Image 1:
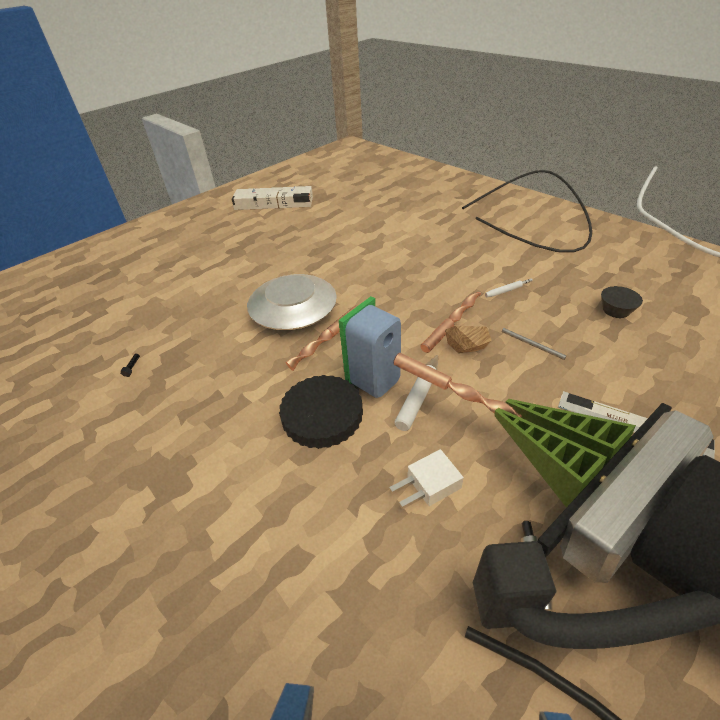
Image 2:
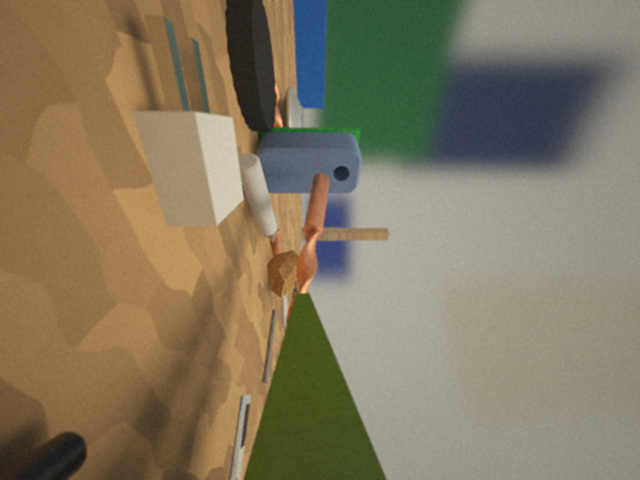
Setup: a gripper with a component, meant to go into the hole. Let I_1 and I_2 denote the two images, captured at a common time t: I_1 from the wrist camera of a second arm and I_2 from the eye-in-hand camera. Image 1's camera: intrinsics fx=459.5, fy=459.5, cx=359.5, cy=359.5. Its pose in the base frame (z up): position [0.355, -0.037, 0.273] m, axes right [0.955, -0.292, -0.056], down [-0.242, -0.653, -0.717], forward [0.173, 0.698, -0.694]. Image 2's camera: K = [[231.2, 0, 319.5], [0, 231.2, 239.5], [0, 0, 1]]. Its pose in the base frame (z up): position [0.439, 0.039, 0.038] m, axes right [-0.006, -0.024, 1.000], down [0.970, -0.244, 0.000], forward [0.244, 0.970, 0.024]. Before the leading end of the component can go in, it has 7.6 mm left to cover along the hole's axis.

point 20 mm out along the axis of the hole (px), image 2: (343, 191)
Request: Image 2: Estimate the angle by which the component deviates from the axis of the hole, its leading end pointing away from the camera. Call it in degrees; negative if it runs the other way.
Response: -8
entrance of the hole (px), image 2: (340, 173)
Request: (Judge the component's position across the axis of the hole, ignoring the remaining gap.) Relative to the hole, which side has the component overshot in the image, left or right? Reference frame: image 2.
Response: Left
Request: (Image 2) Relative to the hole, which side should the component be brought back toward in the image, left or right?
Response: Right
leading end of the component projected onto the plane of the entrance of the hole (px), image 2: (321, 172)
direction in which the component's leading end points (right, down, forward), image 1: [-0.85, -0.42, 0.32]
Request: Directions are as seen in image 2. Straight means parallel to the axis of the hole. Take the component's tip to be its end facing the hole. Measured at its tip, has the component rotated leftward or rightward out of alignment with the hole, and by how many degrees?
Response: Rightward, 9°
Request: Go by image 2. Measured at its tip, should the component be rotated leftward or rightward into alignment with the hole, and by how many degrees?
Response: Leftward, 9°
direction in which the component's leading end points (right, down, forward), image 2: [0.11, -0.81, 0.57]
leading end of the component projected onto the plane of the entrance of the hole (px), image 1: (387, 353)
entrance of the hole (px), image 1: (388, 339)
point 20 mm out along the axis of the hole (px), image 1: (411, 351)
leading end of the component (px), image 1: (395, 358)
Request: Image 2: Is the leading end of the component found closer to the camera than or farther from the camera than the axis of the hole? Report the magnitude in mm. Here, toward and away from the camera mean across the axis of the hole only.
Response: closer, 3 mm
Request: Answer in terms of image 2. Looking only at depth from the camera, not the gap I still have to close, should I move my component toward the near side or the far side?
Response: Toward the far side.
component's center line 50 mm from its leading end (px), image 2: (310, 245)
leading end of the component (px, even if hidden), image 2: (321, 178)
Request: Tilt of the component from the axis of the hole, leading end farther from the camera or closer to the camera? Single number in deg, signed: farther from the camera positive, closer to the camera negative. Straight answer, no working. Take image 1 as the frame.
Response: -12
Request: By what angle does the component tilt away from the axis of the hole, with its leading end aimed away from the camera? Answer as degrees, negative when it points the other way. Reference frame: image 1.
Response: -12
